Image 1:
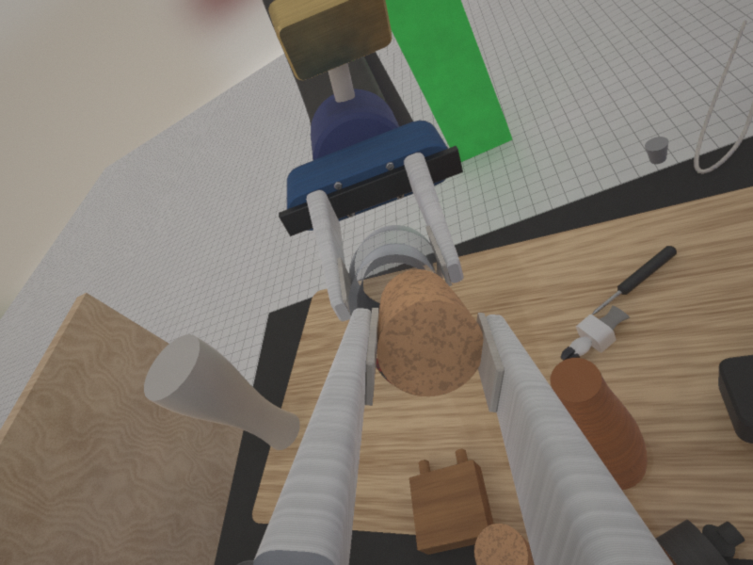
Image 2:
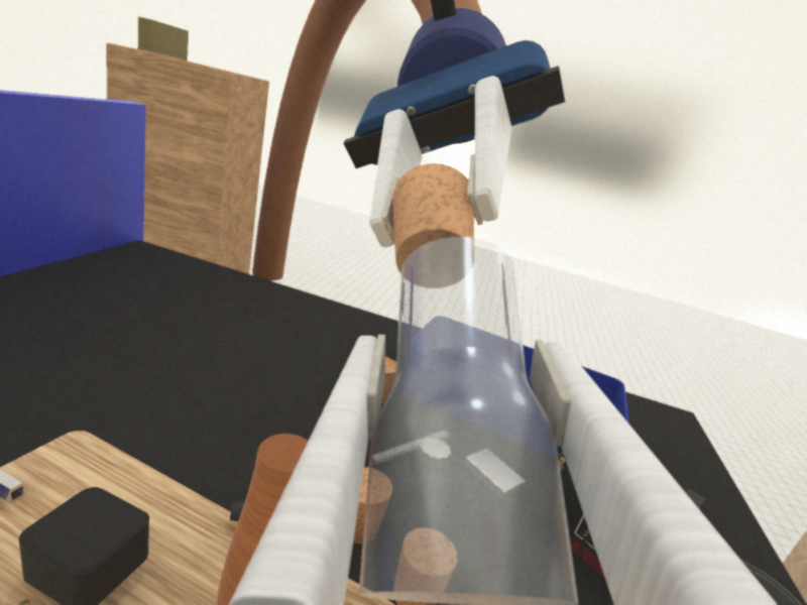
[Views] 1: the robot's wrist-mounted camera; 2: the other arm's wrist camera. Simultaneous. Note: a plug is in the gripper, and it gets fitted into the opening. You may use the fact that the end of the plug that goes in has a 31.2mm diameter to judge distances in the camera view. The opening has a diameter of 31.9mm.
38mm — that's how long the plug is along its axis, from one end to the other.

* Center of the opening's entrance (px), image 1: [396, 301]
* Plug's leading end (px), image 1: [416, 303]
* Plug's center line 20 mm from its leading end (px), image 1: [423, 325]
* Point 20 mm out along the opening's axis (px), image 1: [396, 314]
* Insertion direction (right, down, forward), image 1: [0.04, -0.20, 0.98]
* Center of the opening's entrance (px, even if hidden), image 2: [457, 274]
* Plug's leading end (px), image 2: [434, 260]
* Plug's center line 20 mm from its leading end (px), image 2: [433, 226]
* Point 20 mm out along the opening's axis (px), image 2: [456, 231]
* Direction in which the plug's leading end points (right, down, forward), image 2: [-0.03, 0.73, -0.68]
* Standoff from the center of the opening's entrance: 7.3 mm
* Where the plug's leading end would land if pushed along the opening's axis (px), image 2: [434, 277]
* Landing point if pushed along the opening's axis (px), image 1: [415, 299]

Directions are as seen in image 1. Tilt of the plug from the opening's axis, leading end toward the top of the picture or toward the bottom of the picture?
Up

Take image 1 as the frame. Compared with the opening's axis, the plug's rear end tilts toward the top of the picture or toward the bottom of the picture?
Down

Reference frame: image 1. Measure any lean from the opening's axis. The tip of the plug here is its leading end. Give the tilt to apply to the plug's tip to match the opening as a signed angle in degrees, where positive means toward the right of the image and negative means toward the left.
+4.1°

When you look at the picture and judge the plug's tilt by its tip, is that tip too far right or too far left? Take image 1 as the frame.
The tip is too far left.

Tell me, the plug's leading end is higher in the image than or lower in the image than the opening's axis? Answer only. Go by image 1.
Higher

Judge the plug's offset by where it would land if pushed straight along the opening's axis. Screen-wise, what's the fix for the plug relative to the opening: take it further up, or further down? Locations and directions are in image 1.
Take it further down on the screen.

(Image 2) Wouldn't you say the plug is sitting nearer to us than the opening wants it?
No
